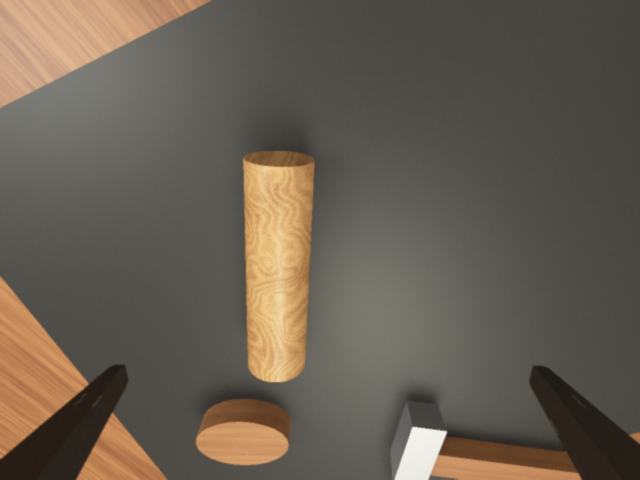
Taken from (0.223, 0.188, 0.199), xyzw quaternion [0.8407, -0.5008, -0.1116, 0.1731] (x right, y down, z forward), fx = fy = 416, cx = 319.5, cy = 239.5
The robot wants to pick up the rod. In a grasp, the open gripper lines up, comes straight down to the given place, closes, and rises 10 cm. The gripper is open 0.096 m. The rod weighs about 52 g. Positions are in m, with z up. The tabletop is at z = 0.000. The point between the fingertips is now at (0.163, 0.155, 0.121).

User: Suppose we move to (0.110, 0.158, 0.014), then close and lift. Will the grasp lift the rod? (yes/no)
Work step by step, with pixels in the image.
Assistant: Open fingertips: (180, 297) and (365, 297)
Their height above the table: 0.014 m
Way in: clear.
The fingers overlap it by 0.018 m from their tips.
Width at the pads: 0.031 m
Once gripped, the pads press on it about 5° from head-on.
Weight: about 52 g
Center of mass: (277, 271), 0.016 m horizontally from the middle of where it's gripped
The pads can hold that.
Answer: yes
